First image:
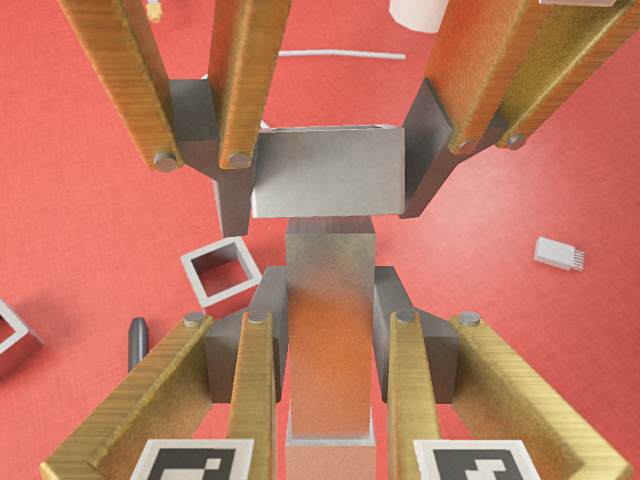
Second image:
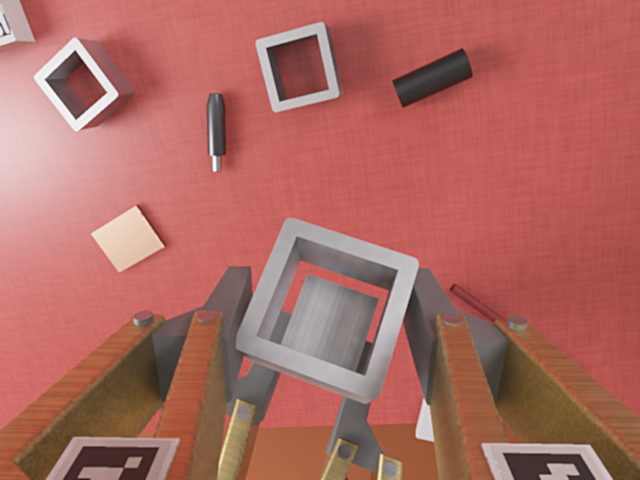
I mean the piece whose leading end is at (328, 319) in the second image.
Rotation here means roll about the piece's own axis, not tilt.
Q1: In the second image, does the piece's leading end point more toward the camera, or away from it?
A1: Away
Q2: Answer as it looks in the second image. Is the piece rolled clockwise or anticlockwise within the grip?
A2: Clockwise
